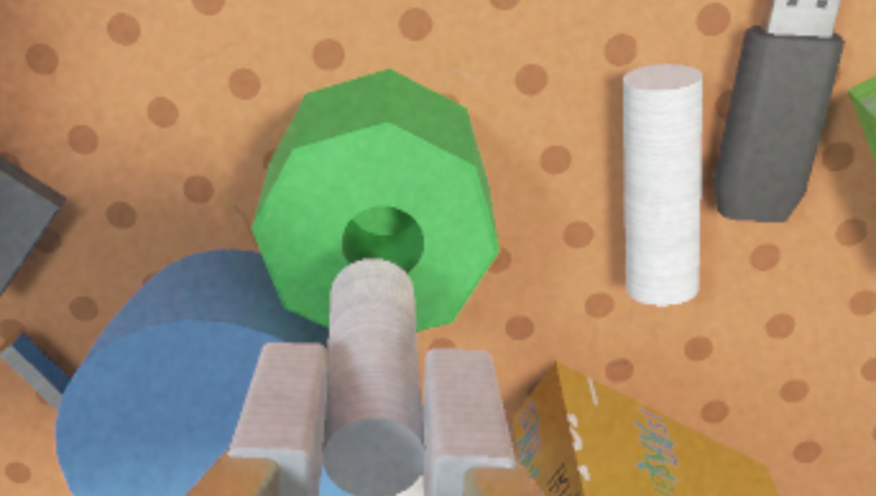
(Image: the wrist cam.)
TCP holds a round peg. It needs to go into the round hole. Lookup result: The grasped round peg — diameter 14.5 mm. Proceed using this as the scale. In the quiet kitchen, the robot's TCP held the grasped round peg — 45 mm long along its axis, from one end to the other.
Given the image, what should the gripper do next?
Move the round peg 1.4 mm to the right and 4.5 mm toward the viewer. Then push it straight in.
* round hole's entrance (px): (383, 243)
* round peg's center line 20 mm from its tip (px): (373, 359)
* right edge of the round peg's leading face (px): (413, 296)
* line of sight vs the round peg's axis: 31°
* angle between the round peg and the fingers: 14°
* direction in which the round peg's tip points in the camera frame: [0.00, -0.52, 0.86]
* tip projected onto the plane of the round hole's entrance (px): (374, 265)
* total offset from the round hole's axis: 4.8 mm
